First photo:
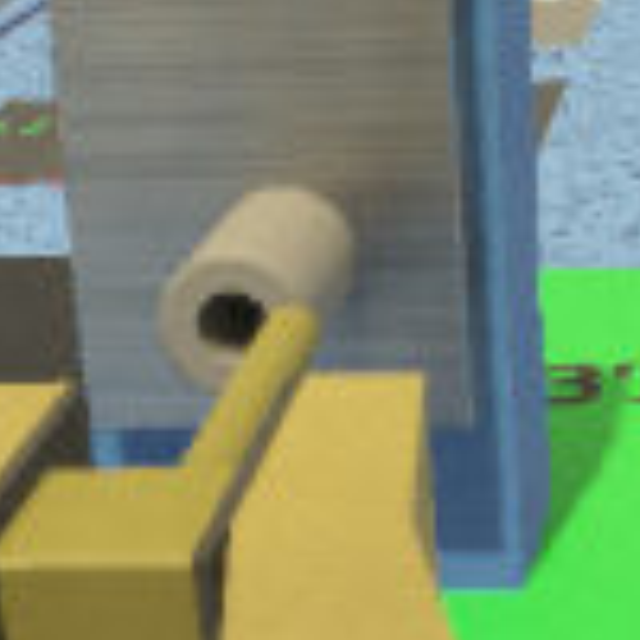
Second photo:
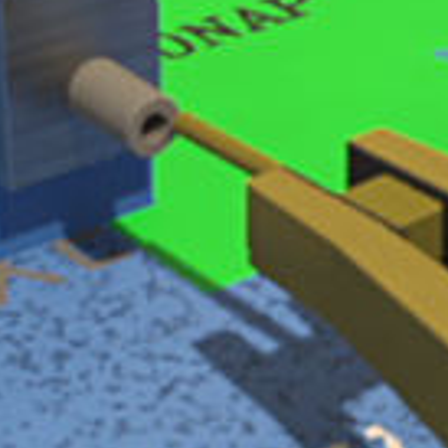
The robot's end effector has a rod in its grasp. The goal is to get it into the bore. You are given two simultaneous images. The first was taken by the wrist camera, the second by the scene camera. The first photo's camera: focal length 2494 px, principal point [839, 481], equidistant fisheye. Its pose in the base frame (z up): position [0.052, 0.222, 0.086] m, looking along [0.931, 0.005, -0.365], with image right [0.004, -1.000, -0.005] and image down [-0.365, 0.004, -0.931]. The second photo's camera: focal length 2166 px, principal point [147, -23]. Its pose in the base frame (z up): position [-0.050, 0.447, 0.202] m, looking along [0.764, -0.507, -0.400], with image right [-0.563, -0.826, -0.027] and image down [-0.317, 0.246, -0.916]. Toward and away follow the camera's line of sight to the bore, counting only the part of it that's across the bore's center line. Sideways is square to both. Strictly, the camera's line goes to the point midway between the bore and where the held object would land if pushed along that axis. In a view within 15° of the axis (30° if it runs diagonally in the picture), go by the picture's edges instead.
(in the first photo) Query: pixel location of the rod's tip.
[292, 334]
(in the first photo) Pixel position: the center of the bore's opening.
[232, 328]
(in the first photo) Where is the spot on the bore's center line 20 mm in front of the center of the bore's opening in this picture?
[162, 423]
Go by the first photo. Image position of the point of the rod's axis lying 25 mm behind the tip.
[226, 452]
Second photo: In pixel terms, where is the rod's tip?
[182, 123]
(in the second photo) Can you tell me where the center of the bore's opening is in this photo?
[154, 127]
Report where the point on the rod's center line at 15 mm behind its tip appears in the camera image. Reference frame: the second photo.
[237, 154]
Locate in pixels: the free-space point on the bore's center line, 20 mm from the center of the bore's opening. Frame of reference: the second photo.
[224, 173]
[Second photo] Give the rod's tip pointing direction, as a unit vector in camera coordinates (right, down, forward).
[-0.60, -0.29, 0.75]
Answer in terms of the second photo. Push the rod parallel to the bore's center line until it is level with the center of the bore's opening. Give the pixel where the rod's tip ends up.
[177, 120]
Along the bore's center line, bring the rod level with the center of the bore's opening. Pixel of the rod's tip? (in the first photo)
[295, 329]
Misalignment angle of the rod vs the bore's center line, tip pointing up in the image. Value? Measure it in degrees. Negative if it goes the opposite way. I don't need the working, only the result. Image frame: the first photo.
-1
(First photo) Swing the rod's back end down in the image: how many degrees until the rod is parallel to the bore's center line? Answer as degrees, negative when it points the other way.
1
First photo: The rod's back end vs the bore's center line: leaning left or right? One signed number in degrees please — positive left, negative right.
-3
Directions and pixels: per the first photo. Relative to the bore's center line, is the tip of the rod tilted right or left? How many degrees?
Left, 3°
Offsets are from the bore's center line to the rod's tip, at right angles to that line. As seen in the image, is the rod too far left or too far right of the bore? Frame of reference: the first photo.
Too far right
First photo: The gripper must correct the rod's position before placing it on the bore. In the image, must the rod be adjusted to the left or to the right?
To the left
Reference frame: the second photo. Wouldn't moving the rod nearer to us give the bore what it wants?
Yes
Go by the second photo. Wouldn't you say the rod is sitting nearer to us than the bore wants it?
No
